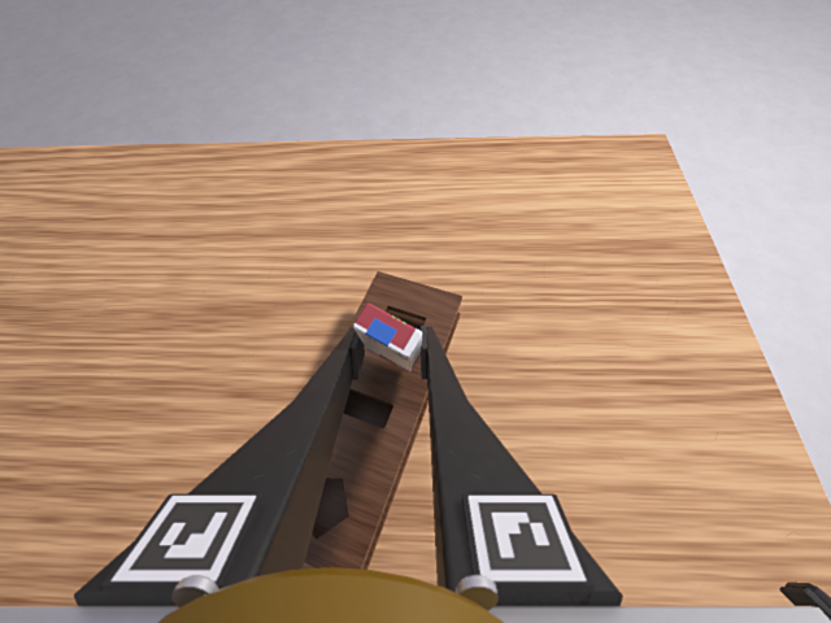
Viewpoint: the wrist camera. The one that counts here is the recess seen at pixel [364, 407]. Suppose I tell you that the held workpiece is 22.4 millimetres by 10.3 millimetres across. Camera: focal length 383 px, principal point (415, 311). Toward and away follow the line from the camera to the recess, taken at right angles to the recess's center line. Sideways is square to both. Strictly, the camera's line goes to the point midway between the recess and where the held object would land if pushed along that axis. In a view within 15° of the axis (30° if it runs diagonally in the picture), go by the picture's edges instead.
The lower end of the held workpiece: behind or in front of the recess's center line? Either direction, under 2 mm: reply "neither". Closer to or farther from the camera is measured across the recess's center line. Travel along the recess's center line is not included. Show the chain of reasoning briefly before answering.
Bottom at (393, 350), recess at (364, 407)
Gap along the axis ≈ 8.4 mm
Pushed straight in, it lands at (395, 358)
Its miss has a component of 34.3 px away from the viewer
Scale that way ≈ 2.13 px/mm
Offset = 34.3 / 2.13 = 16.1 mm
Final answer: Behind
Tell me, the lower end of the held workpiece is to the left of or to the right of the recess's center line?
Right
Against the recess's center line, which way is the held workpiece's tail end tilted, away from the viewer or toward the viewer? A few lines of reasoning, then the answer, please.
If it were straight, the held workpiece would be seen about 24° from end-on
It's seen about 11° from end-on
Its tail end leans 24 - 11 = 13° toward the viewer, so its bottom points away from the viewer
Final answer: Toward
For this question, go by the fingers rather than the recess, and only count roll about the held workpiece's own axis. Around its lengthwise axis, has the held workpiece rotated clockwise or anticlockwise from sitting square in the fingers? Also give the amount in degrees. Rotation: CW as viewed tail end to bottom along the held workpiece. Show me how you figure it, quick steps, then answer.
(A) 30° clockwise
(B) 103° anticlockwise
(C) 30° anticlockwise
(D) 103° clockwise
Across its bottom, its midline runs from (388, 359) to (398, 341)
Square in the fingers, that would run from (393, 361) to (393, 340)
So it's rolled about 30° clockwise
Final answer: A
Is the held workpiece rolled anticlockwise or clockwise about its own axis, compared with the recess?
Clockwise
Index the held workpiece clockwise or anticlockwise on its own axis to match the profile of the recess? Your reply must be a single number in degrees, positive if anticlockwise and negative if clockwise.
9
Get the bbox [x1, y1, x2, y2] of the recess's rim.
[334, 386, 394, 429]
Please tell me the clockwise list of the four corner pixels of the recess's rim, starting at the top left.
(346, 386), (394, 404), (384, 429), (334, 410)
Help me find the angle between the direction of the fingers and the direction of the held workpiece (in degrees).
38°
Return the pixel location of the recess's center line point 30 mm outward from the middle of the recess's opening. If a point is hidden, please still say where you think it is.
(351, 385)
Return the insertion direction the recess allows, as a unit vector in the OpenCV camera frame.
[0.05, 0.49, 0.87]
